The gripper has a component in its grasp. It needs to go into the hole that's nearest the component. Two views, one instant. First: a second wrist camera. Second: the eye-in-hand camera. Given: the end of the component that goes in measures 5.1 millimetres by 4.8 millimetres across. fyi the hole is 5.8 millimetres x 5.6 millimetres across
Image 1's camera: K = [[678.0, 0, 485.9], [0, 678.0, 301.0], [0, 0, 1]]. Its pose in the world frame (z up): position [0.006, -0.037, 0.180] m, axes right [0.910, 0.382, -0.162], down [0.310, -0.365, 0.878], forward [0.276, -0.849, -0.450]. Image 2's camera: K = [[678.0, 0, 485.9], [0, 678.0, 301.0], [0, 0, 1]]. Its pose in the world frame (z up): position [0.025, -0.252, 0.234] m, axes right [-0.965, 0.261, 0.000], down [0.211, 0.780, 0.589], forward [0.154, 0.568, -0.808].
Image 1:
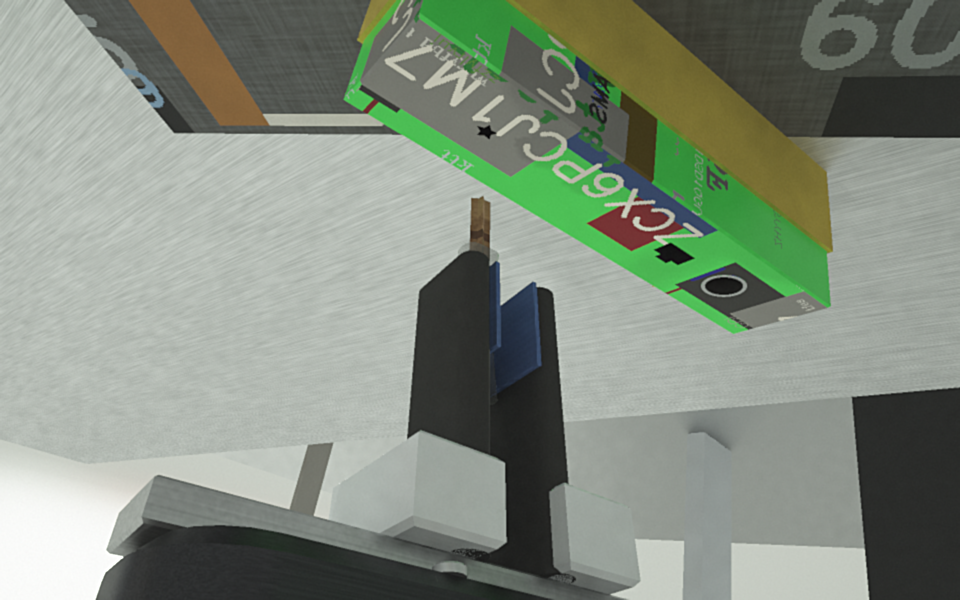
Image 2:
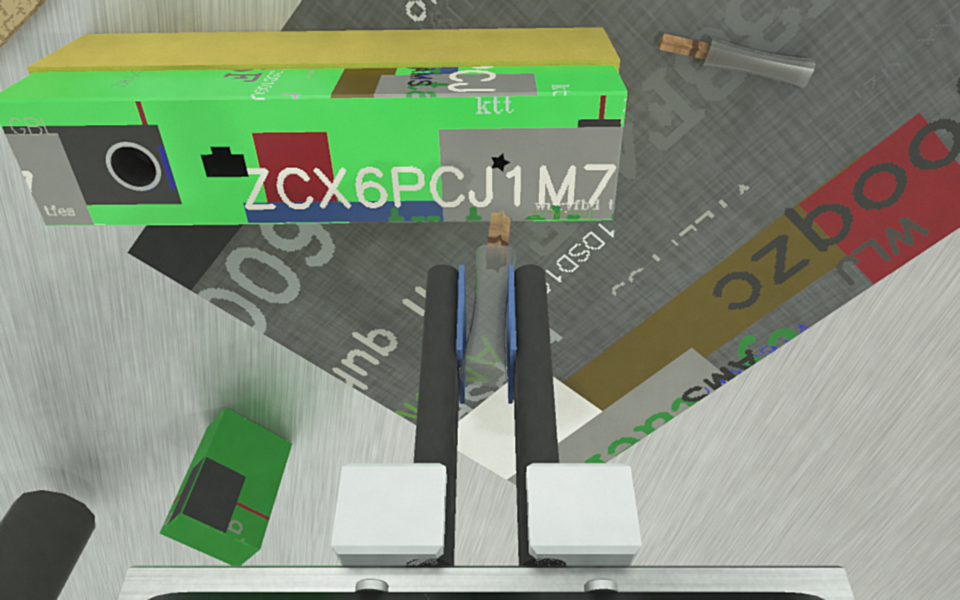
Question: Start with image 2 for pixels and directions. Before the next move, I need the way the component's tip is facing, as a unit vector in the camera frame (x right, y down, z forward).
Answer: [0.08, -0.69, 0.72]
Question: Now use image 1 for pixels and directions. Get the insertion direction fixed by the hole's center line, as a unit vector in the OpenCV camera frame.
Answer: [0.16, -0.88, 0.45]
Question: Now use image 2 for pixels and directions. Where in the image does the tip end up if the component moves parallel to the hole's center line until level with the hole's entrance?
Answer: (498, 174)
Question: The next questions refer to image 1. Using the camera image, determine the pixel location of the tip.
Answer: (479, 201)
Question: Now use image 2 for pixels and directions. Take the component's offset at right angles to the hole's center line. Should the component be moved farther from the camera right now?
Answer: No
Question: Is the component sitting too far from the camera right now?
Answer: Yes
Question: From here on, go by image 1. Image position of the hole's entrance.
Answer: (486, 131)
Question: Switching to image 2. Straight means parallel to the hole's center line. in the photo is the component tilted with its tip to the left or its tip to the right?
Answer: right
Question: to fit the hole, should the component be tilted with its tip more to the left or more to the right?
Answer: left
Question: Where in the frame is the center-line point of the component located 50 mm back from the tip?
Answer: (483, 367)
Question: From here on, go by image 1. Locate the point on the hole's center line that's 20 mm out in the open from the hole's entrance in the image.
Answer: (473, 192)
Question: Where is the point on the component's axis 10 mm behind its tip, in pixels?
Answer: (479, 234)
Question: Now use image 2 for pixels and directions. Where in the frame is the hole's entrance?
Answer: (499, 162)
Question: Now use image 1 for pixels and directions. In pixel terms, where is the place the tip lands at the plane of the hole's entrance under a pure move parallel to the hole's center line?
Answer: (495, 125)
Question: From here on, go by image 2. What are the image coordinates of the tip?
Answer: (500, 217)
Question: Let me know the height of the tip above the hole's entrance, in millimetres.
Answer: 24.6 mm
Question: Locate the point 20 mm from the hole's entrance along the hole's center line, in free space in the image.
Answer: (500, 195)
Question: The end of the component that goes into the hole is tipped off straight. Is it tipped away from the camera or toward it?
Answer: toward
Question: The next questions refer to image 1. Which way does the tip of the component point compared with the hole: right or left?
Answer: Left
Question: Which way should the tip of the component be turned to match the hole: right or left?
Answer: Right
